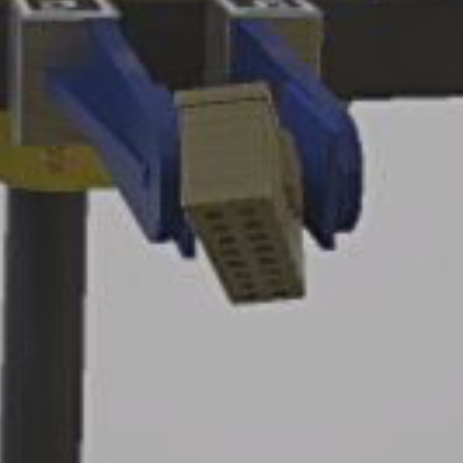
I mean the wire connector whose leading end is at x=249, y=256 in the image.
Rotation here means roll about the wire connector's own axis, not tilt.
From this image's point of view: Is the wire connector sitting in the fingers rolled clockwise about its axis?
no
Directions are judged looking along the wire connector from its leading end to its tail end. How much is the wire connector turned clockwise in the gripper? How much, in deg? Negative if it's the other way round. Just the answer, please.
-21
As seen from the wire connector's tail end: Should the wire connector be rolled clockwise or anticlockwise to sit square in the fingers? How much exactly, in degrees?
21 deg anticlockwise
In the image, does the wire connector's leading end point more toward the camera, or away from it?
toward
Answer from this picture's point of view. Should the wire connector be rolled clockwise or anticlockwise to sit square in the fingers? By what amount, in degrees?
21 deg clockwise
